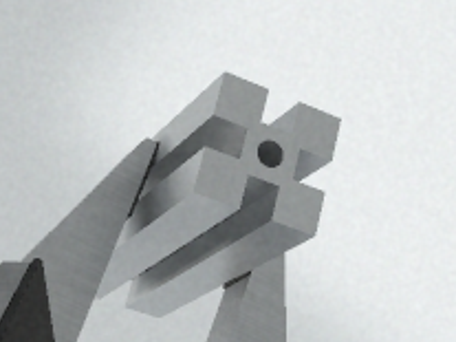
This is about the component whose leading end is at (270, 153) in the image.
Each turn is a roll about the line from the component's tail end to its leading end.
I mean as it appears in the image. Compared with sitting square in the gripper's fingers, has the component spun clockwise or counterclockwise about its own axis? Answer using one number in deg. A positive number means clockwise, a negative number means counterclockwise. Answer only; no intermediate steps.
-7
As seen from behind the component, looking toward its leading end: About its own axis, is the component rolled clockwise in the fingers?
yes
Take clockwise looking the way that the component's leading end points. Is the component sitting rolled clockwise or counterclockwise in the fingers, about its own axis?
clockwise
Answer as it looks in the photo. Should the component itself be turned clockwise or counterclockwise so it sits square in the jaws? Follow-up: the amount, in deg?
clockwise, 7°
